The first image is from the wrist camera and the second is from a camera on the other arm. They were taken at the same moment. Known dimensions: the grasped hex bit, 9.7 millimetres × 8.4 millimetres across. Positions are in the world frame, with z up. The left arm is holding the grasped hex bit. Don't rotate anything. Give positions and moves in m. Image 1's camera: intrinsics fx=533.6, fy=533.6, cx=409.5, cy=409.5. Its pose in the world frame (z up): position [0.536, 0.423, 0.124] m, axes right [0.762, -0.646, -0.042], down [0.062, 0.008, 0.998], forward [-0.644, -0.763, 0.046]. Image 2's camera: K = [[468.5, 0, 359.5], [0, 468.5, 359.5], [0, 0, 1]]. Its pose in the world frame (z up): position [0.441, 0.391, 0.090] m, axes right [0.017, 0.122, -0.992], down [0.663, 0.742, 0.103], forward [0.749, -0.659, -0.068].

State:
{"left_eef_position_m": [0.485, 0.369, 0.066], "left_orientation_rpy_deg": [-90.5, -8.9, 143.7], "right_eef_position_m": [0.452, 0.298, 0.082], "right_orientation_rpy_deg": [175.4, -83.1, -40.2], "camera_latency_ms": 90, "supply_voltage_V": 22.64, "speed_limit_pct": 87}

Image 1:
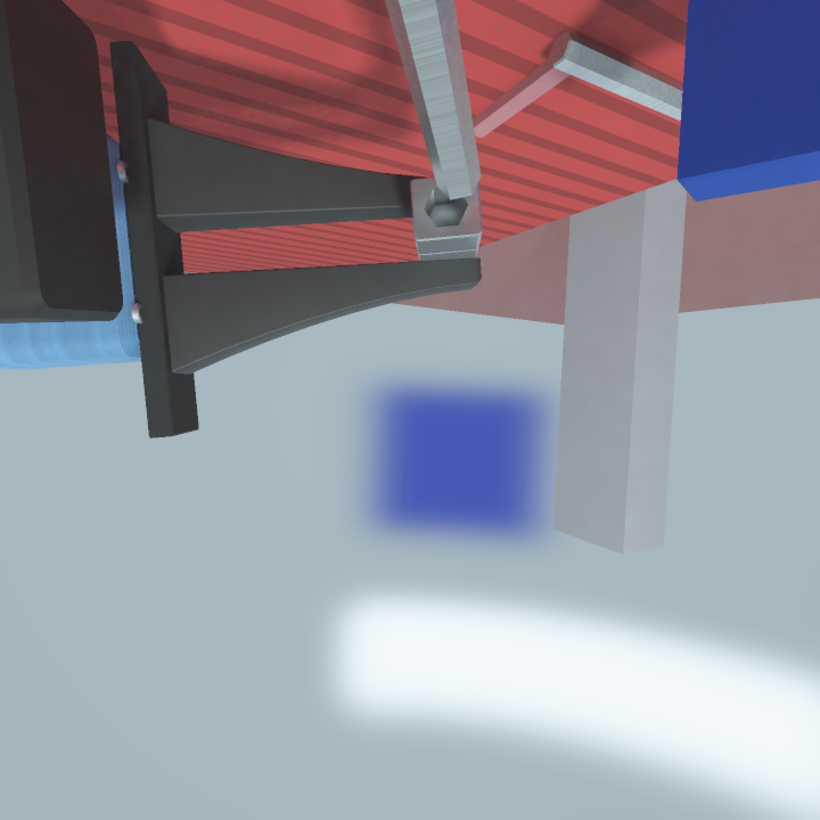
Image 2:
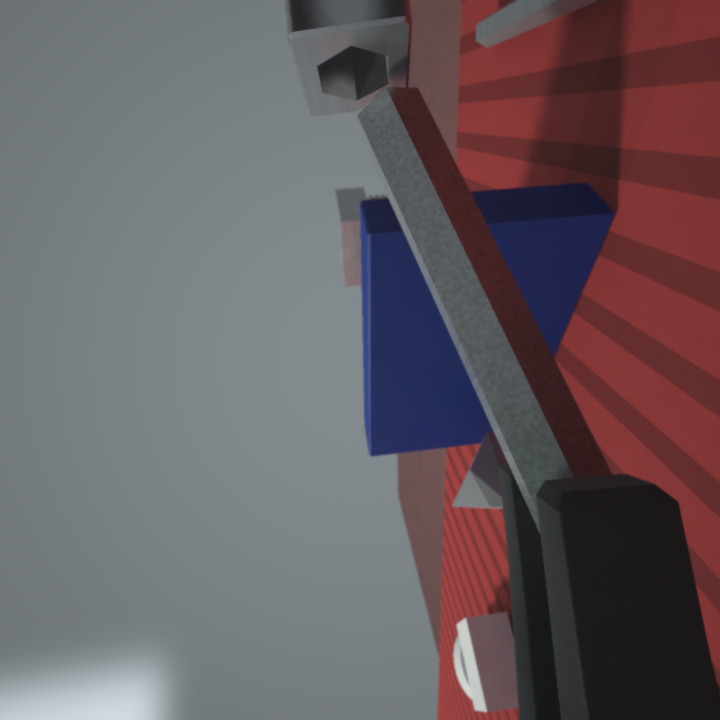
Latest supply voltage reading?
22.64 V
